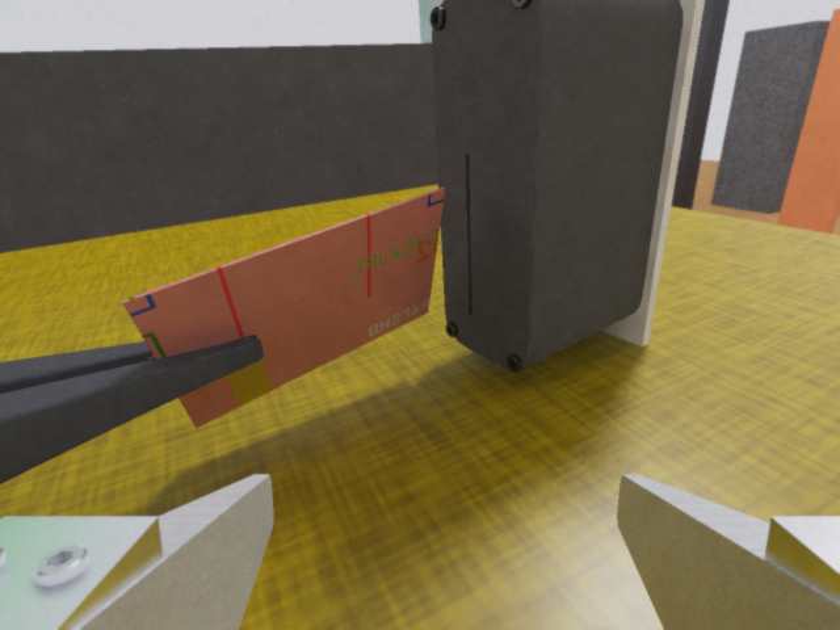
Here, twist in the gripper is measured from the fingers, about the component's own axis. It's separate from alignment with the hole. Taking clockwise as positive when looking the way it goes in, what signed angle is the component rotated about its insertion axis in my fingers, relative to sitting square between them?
24°

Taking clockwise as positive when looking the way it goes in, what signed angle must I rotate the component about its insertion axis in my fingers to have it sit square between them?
-24°

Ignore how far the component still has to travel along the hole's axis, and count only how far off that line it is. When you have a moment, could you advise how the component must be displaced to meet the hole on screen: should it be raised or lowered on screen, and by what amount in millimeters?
Raised, 2 mm

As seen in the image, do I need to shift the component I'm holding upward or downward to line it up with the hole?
upward

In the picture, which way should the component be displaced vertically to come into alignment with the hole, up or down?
Up

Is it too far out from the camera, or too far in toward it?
Too far out from the camera, 7 mm.

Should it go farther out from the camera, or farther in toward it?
Farther in toward the camera, 7 mm.

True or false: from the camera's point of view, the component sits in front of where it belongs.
False

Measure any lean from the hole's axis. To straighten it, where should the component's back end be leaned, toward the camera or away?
It should be leaned toward the camera.

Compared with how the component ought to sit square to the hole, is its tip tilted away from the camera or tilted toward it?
Toward it

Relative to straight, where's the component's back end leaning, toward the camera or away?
It's leaning away from the camera.

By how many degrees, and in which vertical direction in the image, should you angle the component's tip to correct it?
6° down

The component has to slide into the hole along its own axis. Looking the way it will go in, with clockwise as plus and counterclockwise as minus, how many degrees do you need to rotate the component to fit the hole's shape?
-24°
